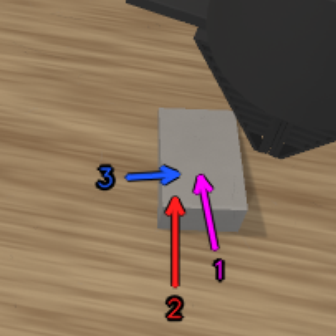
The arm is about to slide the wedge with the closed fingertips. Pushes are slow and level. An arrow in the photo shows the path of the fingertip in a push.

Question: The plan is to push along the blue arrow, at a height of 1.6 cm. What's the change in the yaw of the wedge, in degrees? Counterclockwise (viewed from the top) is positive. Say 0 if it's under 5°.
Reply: 0
